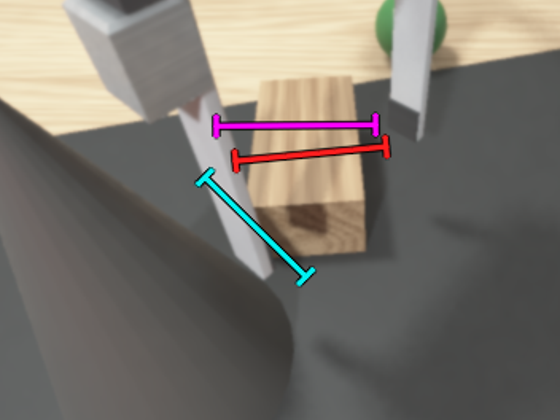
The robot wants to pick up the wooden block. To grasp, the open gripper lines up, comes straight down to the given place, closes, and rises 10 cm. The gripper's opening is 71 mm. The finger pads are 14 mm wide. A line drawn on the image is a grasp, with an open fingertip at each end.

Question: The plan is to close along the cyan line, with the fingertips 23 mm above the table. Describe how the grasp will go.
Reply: It slips out as the fingers close.
